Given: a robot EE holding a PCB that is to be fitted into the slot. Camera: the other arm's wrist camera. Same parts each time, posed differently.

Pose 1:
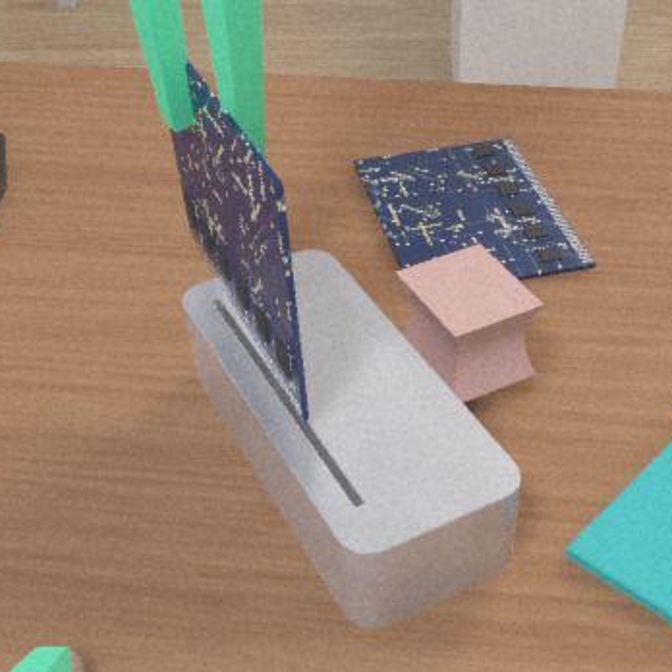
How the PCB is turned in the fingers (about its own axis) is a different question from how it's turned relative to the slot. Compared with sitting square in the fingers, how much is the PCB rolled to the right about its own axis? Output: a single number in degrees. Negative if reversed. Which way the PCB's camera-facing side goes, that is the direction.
-18
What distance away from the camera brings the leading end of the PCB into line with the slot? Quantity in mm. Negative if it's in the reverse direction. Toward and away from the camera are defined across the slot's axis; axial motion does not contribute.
-24.4
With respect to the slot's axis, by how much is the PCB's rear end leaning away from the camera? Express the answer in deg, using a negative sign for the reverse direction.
0
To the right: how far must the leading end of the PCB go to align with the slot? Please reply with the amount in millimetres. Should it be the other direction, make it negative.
6.2
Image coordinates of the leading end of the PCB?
x=244, y=318
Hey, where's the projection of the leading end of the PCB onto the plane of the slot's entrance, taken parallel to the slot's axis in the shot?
x=246, y=332
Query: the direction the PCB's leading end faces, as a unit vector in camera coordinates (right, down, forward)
[0.01, 0.69, 0.72]

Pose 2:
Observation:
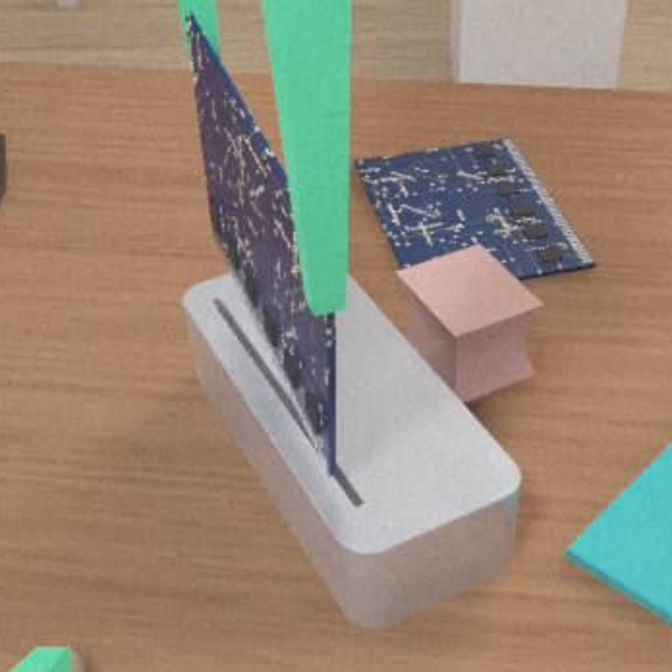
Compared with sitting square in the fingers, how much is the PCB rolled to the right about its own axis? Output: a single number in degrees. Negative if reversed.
3
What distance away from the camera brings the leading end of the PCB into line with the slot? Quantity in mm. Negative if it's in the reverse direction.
-5.2
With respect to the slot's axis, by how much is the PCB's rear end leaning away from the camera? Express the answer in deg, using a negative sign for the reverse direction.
-6
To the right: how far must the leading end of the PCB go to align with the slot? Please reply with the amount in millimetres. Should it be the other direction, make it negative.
1.2
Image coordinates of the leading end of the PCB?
x=268, y=345
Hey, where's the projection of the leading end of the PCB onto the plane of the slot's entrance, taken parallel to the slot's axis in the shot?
x=273, y=377
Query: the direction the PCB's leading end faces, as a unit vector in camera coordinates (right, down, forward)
[-0.06, 0.61, 0.79]

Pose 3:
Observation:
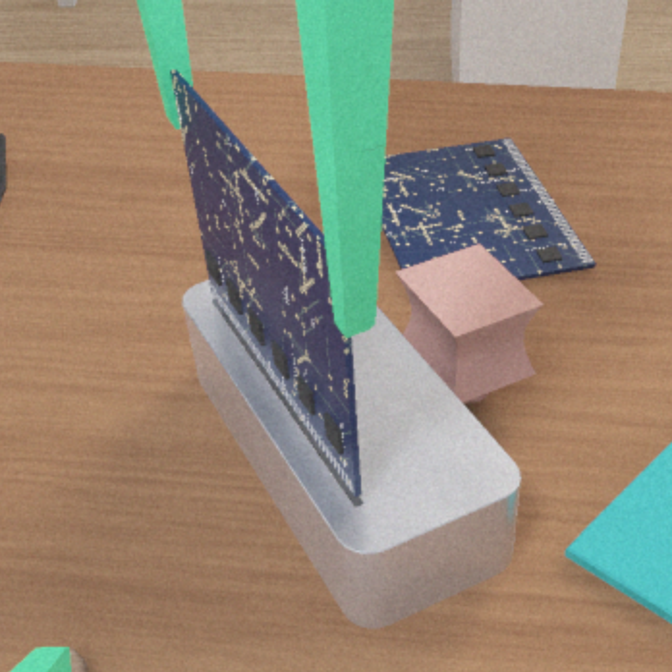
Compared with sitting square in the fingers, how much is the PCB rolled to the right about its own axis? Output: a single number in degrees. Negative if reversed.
0
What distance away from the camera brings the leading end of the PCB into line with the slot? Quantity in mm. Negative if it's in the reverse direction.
0.0
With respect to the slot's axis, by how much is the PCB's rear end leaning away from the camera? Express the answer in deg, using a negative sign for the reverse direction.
0
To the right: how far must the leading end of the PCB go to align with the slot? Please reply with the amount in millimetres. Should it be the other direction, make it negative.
0.0
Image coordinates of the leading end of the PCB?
x=278, y=383
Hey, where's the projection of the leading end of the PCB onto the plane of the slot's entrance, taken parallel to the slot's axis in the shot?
x=279, y=390
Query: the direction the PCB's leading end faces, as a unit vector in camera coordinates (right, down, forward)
[0.01, 0.69, 0.72]

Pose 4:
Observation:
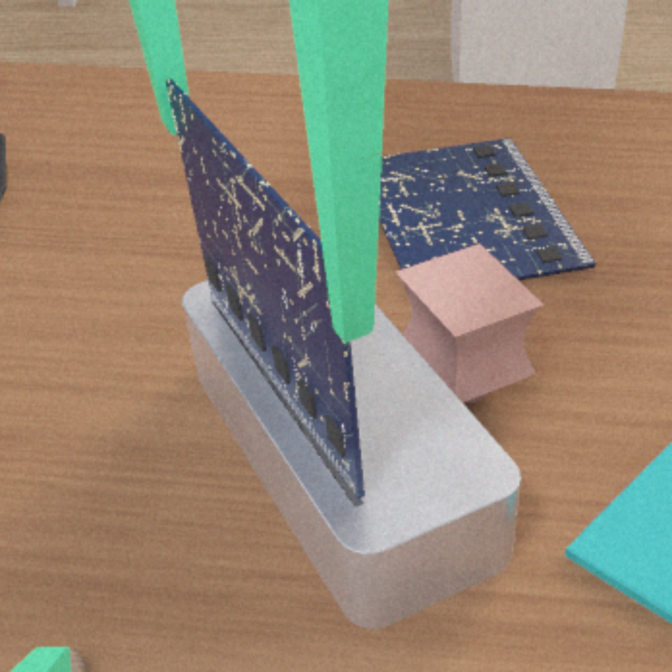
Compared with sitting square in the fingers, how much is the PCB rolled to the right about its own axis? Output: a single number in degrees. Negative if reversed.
0
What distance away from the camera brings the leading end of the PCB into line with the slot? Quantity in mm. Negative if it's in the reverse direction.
-0.1
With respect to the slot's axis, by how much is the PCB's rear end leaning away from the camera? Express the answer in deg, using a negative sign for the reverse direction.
0
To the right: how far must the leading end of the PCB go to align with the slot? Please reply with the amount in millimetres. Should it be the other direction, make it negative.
-0.3
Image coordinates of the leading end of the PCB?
x=280, y=387
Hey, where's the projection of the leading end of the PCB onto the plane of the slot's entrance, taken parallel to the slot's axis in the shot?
x=280, y=390
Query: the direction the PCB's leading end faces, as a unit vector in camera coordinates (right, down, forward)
[0.03, 0.69, 0.72]

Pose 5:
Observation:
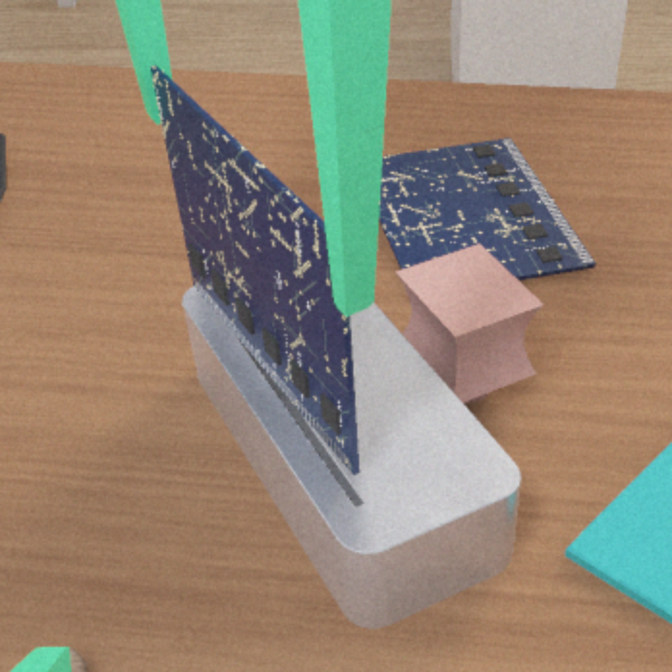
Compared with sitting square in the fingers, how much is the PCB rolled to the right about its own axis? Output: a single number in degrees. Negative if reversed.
0
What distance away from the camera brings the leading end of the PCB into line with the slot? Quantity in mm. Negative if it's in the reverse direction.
-6.7
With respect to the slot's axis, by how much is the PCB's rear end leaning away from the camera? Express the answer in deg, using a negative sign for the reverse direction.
0
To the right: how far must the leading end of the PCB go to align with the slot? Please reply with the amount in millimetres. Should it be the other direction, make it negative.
2.0
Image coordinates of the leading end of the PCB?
x=268, y=370
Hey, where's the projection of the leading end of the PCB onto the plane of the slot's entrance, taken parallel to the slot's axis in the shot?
x=269, y=374
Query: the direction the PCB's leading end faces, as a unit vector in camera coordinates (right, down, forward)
[0.01, 0.69, 0.72]

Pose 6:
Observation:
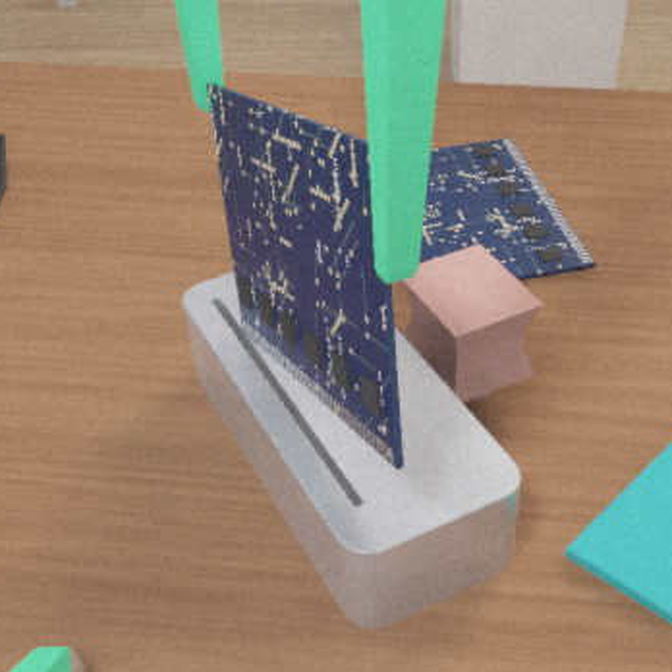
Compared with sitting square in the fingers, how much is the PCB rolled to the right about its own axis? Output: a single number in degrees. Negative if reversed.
0
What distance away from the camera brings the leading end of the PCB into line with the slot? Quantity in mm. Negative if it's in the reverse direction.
14.7
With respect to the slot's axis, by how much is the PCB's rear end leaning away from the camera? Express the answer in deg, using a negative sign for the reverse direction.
16
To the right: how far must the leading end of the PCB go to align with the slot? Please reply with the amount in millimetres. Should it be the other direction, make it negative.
-7.7
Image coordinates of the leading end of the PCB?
x=312, y=390
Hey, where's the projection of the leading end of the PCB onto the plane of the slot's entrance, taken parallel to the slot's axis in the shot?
x=315, y=427
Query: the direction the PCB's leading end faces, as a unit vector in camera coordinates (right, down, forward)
[0.06, 0.86, 0.50]

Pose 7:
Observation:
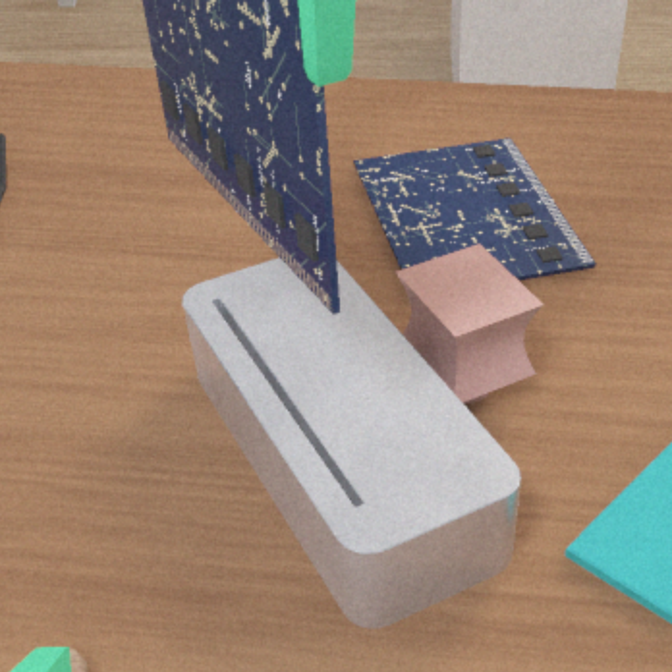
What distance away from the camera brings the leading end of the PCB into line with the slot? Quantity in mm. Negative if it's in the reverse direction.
-8.2
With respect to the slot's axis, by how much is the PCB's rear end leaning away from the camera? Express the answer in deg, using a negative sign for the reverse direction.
2
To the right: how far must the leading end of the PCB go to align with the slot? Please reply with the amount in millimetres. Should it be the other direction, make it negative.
2.4
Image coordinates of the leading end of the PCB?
x=244, y=216
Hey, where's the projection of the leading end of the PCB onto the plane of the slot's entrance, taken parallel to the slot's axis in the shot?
x=267, y=370
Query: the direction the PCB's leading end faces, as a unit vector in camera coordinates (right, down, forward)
[0.01, 0.71, 0.70]

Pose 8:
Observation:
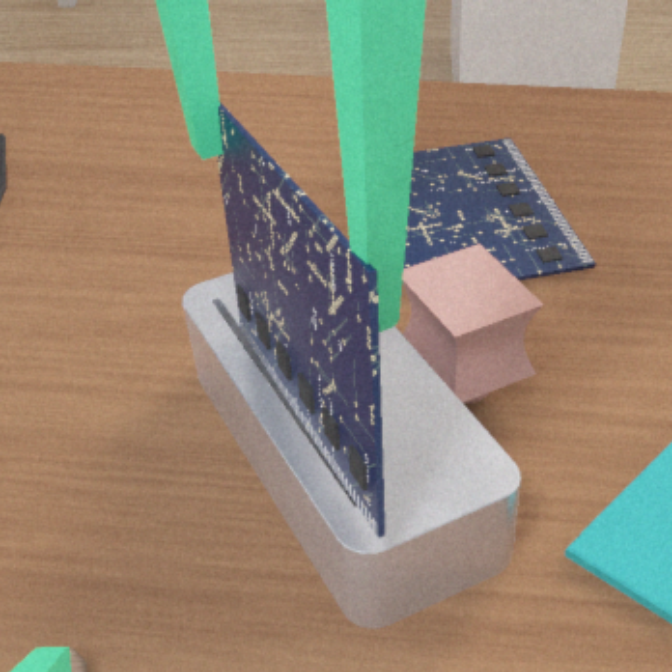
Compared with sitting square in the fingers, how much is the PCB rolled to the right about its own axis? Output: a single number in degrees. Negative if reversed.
-6
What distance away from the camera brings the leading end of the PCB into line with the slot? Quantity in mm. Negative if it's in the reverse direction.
16.1
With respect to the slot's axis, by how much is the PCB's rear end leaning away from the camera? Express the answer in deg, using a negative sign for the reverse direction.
5
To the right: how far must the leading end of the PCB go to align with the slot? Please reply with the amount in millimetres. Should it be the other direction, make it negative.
-5.0
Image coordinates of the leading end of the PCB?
x=304, y=421
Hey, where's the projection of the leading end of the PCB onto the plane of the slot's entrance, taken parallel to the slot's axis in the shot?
x=305, y=432
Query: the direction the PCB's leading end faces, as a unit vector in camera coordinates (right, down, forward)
[0.01, 0.75, 0.66]
